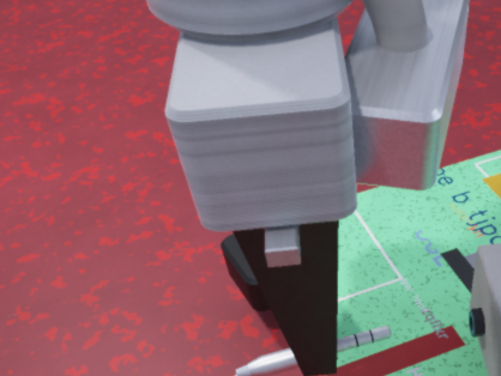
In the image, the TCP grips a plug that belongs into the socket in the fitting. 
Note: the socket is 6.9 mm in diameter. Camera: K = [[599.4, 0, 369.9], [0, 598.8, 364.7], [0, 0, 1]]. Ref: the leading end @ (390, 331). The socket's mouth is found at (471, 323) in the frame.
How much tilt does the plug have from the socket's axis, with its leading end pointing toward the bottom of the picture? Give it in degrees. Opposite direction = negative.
-9
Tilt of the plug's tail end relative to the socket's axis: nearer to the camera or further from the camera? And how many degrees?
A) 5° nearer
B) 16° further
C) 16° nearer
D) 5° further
A
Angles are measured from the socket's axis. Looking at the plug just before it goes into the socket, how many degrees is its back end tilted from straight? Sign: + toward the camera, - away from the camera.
+5°
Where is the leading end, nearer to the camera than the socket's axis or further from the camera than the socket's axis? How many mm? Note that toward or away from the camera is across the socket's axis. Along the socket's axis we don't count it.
Unclear from this view: somewhere between 3.0 mm nearer and 9.0 mm further. A closer look or another angle would help.
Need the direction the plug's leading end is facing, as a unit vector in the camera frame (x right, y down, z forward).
[0.96, -0.27, 0.12]
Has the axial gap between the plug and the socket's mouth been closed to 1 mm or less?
No
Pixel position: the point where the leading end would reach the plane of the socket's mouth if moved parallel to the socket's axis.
(471, 322)
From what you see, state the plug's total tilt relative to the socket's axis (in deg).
11
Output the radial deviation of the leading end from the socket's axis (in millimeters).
0.6
